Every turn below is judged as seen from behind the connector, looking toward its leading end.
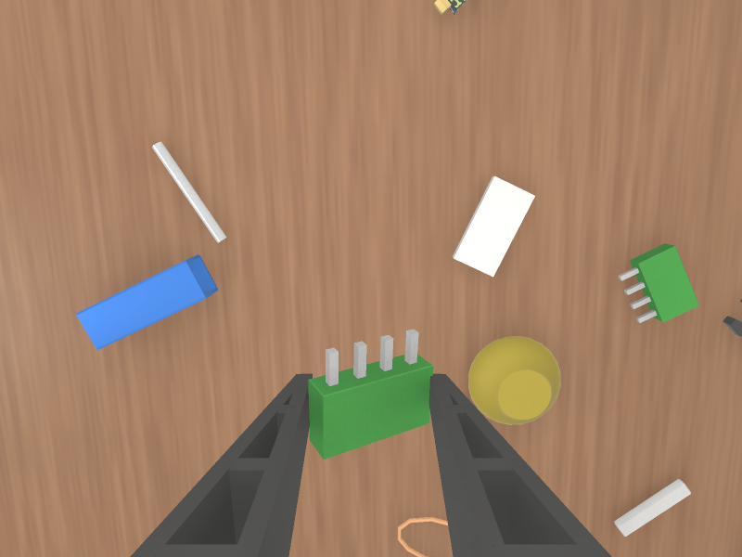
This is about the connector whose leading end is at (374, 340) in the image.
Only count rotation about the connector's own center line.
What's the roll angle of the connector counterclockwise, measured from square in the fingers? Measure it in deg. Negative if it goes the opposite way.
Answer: -30
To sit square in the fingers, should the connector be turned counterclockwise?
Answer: Yes
